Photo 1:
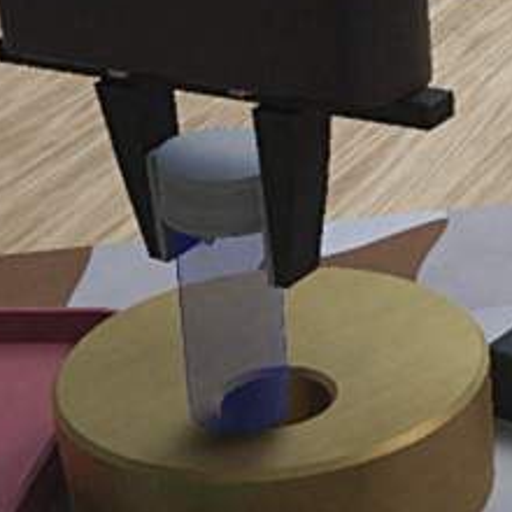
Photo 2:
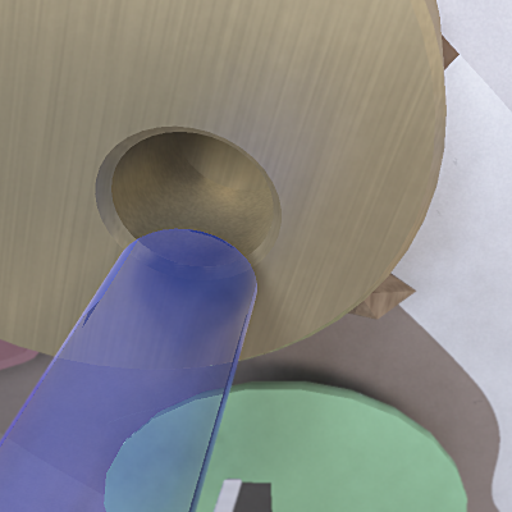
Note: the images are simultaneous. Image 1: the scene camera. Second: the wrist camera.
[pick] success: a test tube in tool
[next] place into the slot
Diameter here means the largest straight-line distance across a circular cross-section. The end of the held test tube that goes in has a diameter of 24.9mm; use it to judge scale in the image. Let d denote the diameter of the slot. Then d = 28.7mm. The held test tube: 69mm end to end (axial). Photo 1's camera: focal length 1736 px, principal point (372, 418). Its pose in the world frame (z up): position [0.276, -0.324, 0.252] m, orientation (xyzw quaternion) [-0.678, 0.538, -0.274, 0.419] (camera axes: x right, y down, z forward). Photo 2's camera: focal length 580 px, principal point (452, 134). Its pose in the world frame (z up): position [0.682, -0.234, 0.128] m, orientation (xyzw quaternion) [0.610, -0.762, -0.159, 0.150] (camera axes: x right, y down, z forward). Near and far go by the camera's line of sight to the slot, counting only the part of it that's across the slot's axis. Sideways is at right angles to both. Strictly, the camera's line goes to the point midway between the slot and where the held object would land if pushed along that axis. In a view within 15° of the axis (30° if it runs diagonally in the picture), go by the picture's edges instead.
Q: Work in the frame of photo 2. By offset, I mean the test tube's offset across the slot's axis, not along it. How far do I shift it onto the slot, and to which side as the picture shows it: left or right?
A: 7 mm to the left
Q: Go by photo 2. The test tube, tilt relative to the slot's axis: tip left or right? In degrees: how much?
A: 4° left
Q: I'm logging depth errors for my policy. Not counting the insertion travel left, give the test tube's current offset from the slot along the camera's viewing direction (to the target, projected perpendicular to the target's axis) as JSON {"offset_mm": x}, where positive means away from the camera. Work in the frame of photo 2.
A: {"offset_mm": 12}
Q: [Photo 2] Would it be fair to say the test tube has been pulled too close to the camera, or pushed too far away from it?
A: pushed
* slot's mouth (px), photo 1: (274, 396)
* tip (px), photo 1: (239, 409)
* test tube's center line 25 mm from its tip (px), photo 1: (233, 321)
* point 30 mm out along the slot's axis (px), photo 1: (261, 290)
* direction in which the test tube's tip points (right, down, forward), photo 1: [0.02, 0.84, 0.54]
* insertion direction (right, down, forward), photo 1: [0.08, 0.86, 0.50]
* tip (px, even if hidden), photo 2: (188, 281)
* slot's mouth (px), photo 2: (189, 208)
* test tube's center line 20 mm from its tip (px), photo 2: (150, 367)
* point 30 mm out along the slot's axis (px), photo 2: (105, 330)
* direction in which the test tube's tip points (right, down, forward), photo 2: [-0.11, -0.43, 0.89]
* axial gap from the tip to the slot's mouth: 3 mm
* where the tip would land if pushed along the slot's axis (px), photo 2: (194, 270)
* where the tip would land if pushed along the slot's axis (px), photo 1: (240, 420)
